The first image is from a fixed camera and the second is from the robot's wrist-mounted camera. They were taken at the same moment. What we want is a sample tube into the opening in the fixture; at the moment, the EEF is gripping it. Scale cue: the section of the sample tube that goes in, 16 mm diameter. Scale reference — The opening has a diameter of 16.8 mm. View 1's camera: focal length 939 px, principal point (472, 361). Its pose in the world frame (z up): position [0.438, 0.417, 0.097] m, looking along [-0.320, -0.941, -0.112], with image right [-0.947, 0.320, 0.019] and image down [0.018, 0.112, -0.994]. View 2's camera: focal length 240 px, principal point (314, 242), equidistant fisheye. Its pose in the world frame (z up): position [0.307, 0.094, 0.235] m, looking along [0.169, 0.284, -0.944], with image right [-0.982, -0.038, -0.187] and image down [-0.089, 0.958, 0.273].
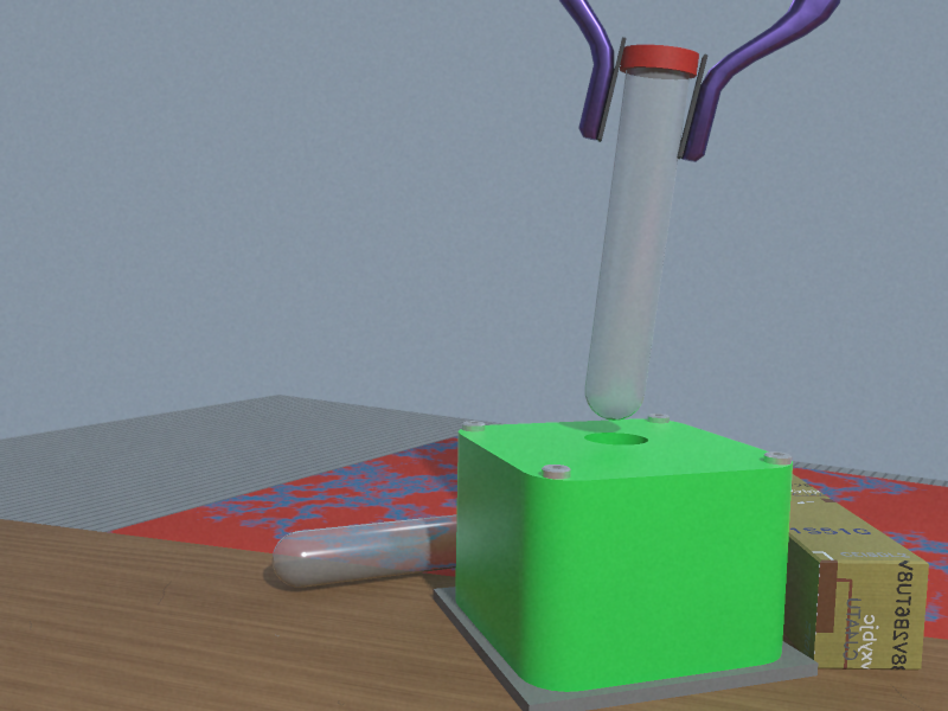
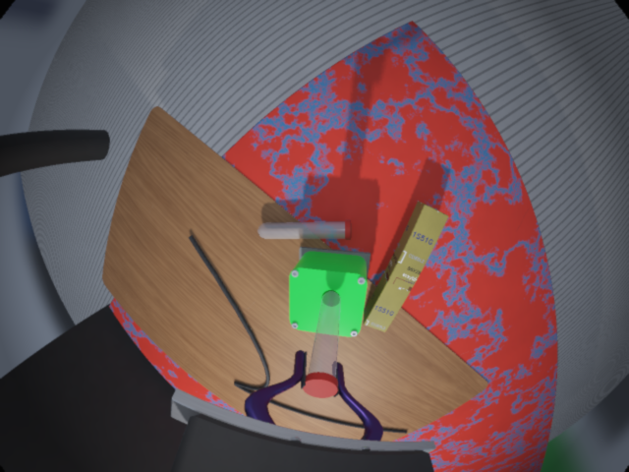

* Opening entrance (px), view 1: (616, 438)
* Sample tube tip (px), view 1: (610, 418)
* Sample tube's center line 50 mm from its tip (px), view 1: (636, 231)
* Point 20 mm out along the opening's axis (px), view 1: (618, 363)
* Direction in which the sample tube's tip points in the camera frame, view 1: [-0.11, 0.98, 0.17]
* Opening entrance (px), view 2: (331, 298)
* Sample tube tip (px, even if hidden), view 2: (331, 295)
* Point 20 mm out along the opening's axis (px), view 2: (327, 310)
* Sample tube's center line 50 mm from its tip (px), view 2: (327, 335)
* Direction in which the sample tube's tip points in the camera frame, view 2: [0.13, -0.36, 0.93]
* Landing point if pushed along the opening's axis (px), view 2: (332, 293)
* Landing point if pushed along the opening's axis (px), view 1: (610, 434)
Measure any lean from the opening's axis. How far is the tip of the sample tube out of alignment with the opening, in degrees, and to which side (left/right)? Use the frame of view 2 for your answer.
4 degrees, left
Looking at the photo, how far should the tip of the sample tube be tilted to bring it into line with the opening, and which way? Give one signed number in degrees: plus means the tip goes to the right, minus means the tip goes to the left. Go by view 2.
4°
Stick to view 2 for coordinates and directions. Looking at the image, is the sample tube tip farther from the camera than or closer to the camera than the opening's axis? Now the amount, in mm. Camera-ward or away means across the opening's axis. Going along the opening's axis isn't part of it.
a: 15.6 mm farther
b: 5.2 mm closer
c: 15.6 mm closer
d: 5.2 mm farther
b
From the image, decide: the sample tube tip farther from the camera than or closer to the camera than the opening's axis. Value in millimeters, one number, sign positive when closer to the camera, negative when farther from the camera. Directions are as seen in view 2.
5.2
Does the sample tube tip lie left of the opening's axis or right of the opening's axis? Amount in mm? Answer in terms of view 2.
Right, 0.1 mm
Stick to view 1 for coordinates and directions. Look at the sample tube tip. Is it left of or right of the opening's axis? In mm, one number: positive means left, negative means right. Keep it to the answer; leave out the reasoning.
1.6
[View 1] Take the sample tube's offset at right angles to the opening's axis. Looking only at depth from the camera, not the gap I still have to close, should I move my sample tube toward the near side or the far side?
Toward the near side.
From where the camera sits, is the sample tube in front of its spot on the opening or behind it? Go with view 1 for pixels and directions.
behind
